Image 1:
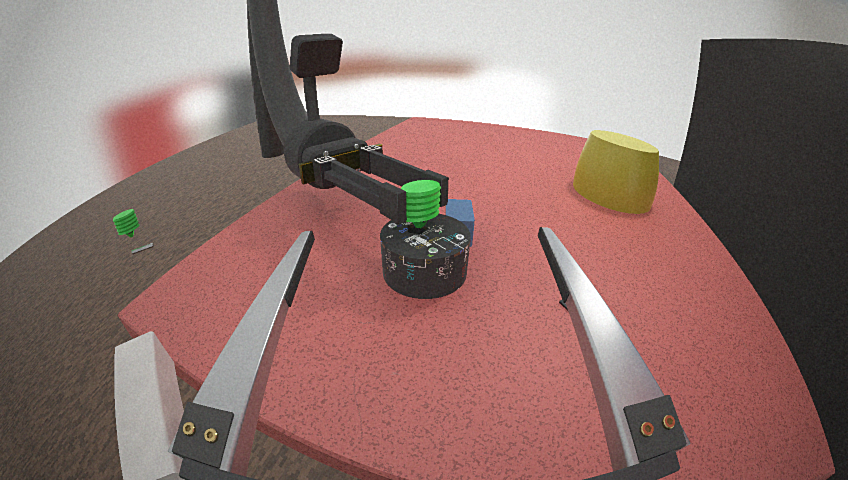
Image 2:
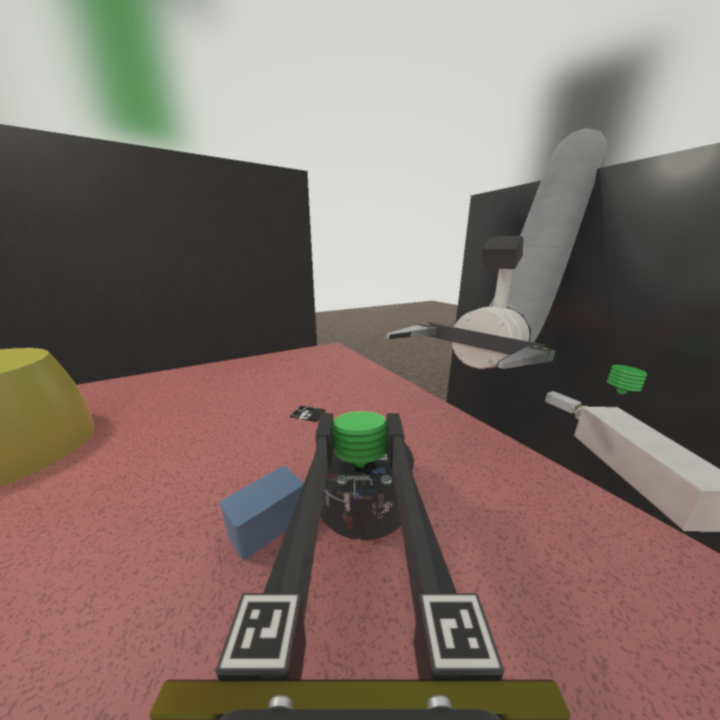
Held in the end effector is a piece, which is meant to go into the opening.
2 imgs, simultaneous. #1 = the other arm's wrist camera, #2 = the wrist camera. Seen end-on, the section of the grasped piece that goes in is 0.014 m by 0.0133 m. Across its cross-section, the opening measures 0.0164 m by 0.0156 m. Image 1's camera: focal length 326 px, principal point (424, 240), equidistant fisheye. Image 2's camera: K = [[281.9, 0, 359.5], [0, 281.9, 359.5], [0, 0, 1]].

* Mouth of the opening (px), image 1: (416, 228)
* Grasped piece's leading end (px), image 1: (419, 226)
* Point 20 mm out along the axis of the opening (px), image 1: (416, 204)
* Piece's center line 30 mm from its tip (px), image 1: (420, 189)
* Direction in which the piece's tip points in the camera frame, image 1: [-0.04, 0.86, 0.51]
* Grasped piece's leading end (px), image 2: (361, 463)
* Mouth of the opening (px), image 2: (365, 465)
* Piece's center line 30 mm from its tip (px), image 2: (359, 424)
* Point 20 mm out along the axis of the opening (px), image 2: (365, 439)
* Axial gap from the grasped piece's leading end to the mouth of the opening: 1.2 mm
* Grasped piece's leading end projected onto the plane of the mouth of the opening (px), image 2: (361, 465)
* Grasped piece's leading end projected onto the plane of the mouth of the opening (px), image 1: (419, 227)
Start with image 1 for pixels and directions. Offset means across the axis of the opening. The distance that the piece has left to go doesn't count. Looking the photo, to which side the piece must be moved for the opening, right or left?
Left
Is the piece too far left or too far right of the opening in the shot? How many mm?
Right, 1.9 mm
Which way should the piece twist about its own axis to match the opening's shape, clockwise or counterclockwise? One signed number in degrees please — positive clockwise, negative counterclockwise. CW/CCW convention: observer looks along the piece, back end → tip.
0
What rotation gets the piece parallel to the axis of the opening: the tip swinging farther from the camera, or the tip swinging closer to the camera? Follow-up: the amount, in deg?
Farther, 1°
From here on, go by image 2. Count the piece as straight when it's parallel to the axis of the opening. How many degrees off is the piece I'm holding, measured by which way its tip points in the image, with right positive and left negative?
2°
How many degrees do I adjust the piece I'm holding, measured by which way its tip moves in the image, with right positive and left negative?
-2°
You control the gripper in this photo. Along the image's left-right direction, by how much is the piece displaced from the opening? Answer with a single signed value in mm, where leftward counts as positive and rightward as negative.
+2.6 mm
